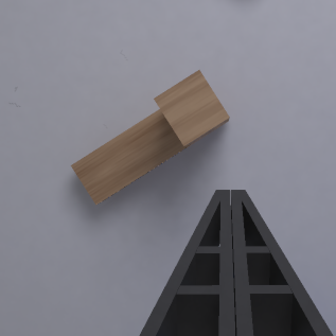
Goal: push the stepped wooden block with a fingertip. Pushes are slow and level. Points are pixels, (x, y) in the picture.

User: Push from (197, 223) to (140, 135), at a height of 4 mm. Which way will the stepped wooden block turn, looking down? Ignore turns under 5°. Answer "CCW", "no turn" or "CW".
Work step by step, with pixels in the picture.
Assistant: In the picture, it goes mostly up.
The center of mass is at (170, 129).
The push's line passes left of the center of mass.
Pushing up, left of the center of mass, turns it clockwise.
Answer: CW
